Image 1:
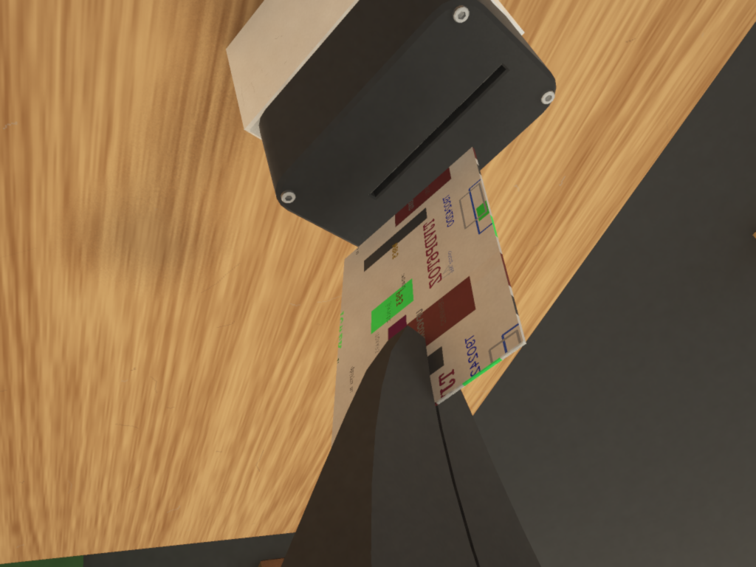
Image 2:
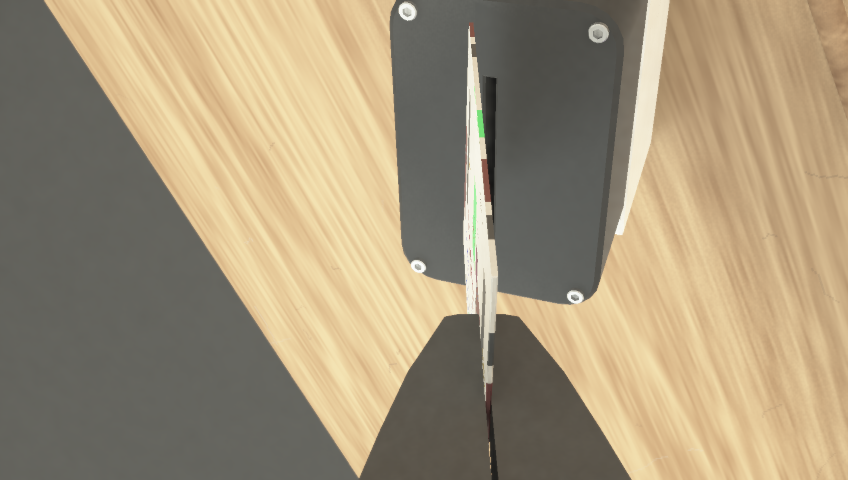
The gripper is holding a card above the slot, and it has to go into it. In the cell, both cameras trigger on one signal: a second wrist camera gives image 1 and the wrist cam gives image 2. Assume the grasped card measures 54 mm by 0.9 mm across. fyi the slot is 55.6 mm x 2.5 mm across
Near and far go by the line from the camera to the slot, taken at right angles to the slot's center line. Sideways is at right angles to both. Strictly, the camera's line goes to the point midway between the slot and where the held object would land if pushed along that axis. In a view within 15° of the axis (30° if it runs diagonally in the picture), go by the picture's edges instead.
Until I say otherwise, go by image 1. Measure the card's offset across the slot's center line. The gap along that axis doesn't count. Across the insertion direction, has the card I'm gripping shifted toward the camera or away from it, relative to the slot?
It has shifted away from the camera.
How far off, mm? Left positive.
17 mm
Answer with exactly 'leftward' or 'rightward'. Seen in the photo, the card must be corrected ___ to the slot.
rightward
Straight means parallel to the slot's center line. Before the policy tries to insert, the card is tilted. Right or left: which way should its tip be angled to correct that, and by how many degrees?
Left, 9 degrees
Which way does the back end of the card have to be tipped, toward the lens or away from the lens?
Away from the lens
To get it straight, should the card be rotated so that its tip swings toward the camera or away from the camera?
Toward the camera
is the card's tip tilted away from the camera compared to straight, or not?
yes
